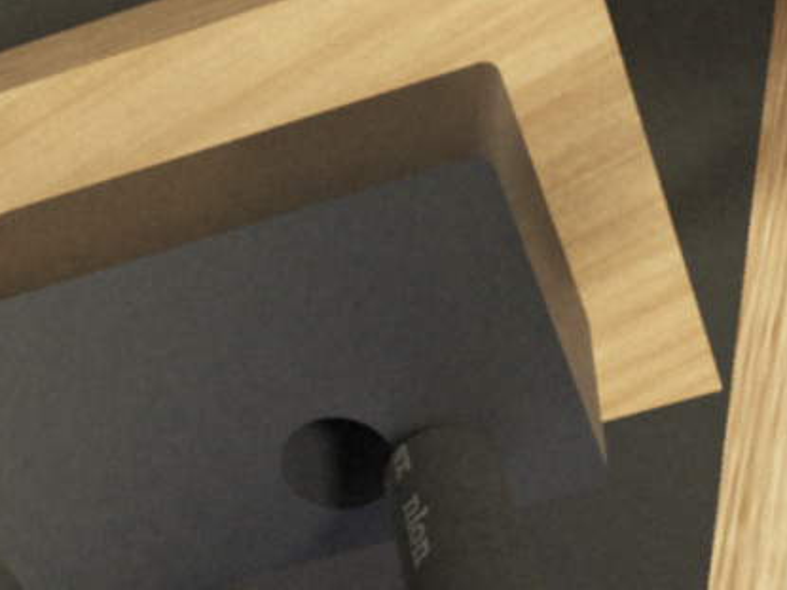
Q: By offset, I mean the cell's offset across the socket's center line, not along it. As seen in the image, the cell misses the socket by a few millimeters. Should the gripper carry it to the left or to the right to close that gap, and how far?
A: To the left, 16 mm

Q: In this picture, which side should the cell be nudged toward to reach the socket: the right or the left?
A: It should be nudged toward the left.

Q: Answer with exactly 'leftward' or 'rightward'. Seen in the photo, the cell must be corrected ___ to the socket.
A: leftward

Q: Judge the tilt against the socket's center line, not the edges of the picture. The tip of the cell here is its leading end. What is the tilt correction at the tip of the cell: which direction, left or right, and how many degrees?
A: Right, 15°

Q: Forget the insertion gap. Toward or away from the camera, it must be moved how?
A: Away from the camera

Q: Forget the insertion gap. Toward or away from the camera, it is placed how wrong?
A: Too much toward the camera
